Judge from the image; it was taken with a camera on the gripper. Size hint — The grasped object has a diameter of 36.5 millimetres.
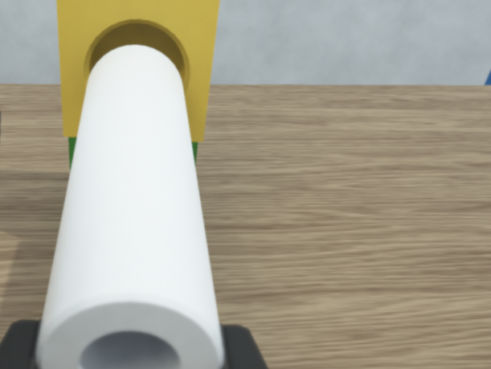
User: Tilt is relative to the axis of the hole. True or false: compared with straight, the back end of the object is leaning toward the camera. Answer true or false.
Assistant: true
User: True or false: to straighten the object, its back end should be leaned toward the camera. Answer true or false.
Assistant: false
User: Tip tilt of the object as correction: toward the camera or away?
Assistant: As correction, the tip should be tilted 2° toward the camera.
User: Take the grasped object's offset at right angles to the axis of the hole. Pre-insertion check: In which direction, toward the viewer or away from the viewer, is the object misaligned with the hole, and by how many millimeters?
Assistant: Away from the viewer, 4 mm
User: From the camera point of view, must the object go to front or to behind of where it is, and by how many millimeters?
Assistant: To front, 4 mm
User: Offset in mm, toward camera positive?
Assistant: -4 mm
